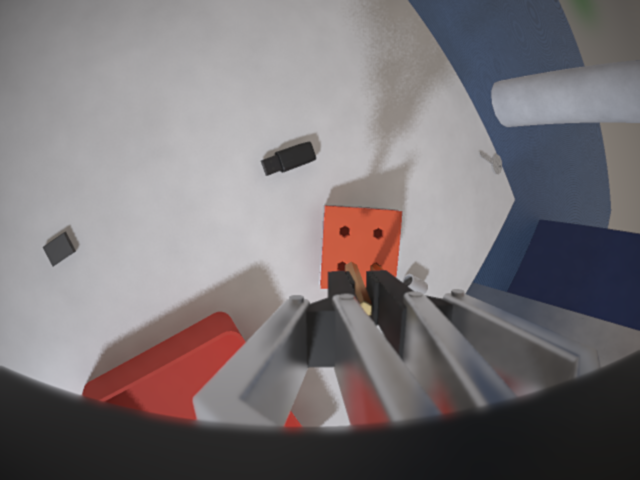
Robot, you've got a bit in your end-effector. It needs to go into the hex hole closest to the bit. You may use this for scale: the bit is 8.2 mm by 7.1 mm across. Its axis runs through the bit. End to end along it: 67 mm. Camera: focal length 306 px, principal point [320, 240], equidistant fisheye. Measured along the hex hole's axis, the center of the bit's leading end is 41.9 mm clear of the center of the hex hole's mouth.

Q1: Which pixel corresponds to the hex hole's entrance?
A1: [342, 267]
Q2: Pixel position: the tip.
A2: [351, 267]
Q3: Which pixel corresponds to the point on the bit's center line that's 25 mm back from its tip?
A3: [354, 279]
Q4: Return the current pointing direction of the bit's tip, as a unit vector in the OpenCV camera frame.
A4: [0.02, -0.17, 0.99]
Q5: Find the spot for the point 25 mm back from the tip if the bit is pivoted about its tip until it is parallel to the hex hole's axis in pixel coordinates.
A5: [356, 277]
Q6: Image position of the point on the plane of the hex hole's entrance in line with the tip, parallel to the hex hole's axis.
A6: [344, 255]
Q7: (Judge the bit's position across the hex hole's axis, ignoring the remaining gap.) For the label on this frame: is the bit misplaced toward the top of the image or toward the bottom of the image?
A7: Top
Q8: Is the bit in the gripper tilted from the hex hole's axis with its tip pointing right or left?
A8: right
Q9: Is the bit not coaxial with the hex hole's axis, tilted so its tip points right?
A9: yes
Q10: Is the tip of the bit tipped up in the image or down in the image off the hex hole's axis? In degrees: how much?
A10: 2.4° up
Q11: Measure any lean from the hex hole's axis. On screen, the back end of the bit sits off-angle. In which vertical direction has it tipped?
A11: Down
